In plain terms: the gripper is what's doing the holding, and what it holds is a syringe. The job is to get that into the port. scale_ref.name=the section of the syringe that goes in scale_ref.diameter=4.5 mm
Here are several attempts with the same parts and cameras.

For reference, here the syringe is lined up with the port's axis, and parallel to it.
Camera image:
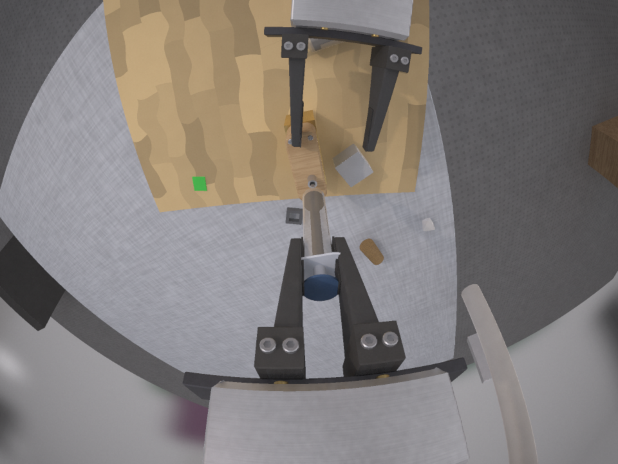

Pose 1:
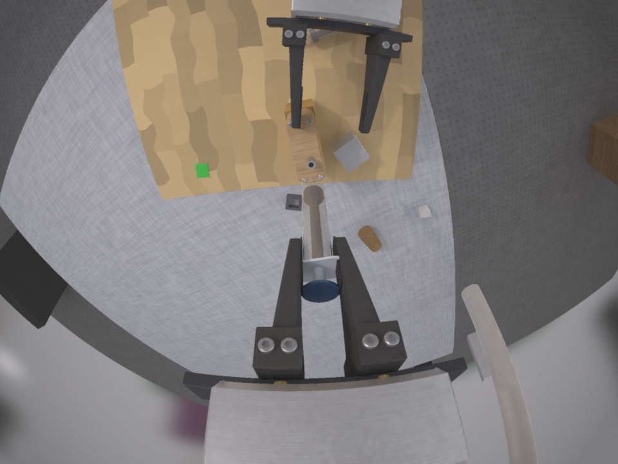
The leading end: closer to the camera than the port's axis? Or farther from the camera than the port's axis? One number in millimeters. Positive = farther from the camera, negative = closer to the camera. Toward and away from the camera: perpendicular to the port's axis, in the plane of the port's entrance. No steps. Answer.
2.1

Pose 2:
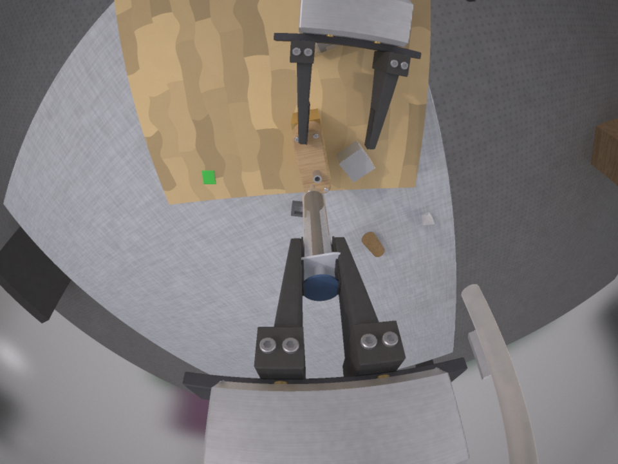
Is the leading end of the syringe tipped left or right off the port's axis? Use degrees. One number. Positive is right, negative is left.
-1
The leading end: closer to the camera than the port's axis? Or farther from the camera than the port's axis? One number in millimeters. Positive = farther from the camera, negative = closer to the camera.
-4.2

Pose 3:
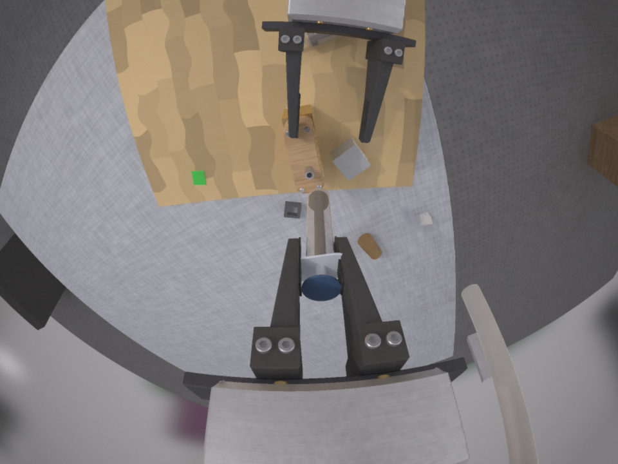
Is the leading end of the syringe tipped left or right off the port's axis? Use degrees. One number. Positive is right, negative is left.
2
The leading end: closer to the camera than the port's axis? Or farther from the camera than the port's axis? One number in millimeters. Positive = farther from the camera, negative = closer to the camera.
5.3

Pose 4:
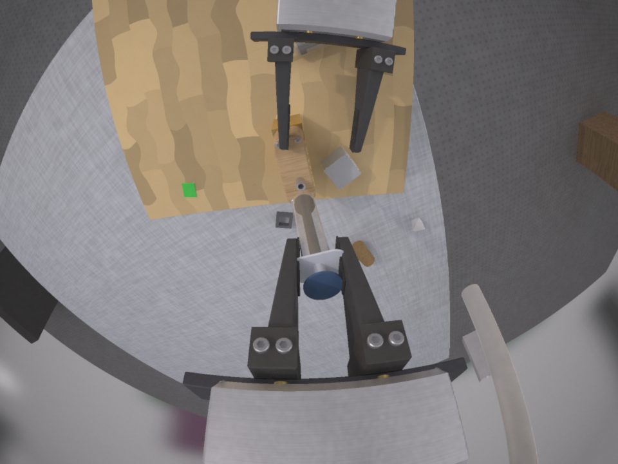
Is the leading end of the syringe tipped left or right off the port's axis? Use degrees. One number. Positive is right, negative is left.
-3
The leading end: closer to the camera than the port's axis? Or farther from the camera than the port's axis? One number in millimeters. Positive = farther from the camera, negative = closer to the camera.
1.5

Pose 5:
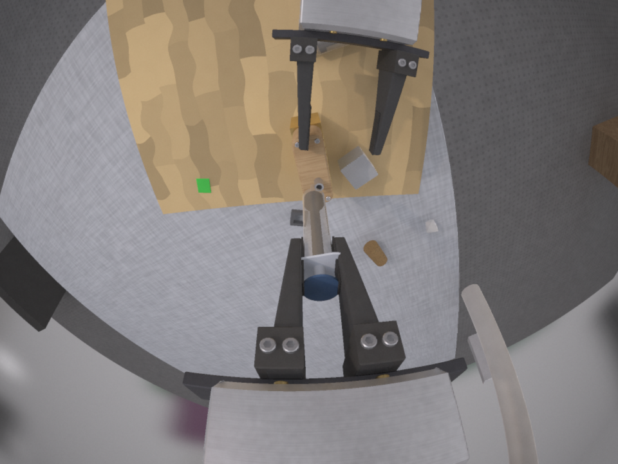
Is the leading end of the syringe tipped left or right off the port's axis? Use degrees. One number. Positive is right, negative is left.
0
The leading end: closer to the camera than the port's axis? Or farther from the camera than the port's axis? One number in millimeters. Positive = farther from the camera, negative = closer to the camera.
-3.1

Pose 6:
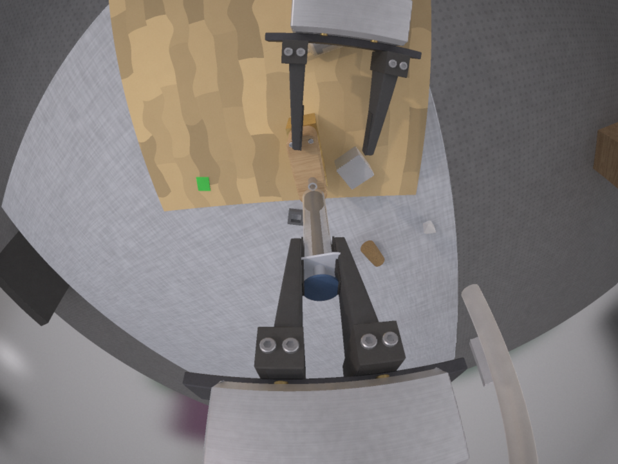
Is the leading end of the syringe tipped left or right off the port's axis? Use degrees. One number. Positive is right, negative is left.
-1
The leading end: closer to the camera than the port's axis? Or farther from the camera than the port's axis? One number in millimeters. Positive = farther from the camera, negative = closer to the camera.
-4.0

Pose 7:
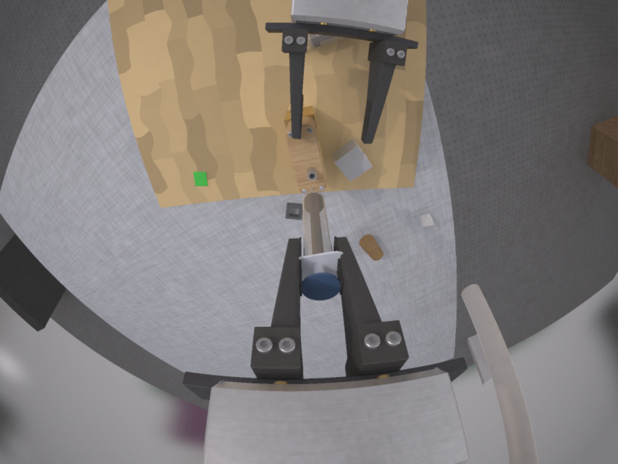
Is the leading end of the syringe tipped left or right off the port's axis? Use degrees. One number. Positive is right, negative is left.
0
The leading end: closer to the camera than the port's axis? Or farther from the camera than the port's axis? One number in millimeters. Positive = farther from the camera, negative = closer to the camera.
6.7
